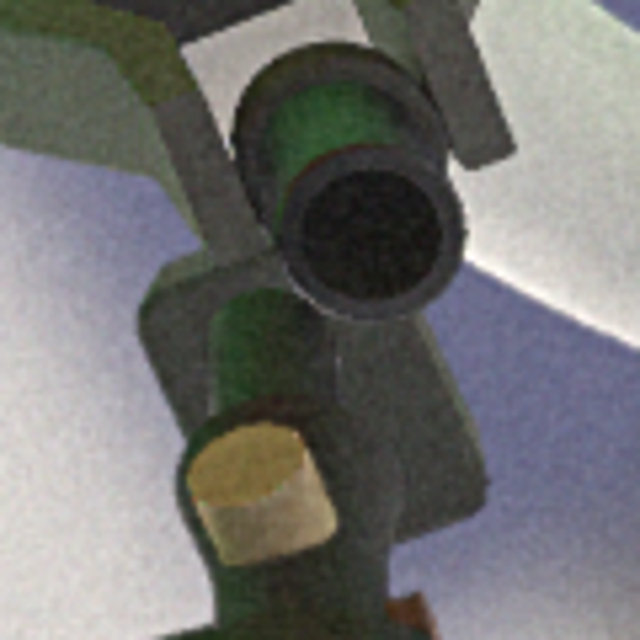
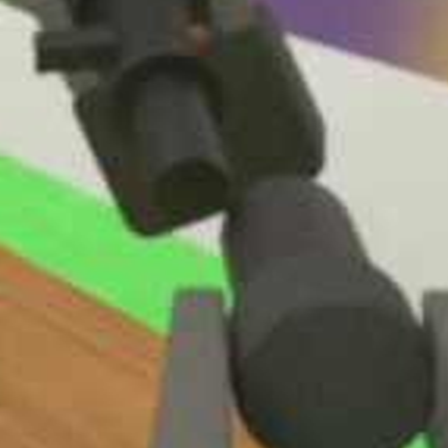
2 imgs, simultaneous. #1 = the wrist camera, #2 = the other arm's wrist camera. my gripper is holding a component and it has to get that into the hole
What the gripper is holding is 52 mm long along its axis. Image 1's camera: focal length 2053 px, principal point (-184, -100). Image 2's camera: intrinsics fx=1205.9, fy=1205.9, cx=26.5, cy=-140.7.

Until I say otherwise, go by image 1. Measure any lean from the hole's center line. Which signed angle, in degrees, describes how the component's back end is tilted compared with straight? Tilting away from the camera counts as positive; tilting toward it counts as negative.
+11°
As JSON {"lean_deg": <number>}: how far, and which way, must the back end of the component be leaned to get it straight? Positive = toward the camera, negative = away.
{"lean_deg": 11}
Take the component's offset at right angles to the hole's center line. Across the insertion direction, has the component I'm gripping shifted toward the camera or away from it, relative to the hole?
It has shifted away from the camera.
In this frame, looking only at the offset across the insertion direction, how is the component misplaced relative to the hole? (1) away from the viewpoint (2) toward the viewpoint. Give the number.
1
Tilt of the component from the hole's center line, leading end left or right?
Right
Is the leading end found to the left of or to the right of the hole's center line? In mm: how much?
8.3 mm left
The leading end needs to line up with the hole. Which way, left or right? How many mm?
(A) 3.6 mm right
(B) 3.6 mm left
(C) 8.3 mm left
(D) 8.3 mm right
D
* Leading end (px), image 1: (269, 339)
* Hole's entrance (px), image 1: (370, 235)
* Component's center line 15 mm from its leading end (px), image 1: (286, 481)
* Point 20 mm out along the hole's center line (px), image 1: (414, 348)
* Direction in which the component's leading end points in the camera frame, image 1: [0.13, -0.36, 0.92]
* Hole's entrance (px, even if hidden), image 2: (286, 236)
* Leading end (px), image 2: (191, 191)
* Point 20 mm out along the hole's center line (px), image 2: (257, 149)
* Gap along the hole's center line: 4.5 mm
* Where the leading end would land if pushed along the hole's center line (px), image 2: (194, 212)
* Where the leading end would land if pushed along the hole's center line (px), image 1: (263, 314)
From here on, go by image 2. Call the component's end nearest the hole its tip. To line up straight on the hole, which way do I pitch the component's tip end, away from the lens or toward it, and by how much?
Toward the lens, 12°
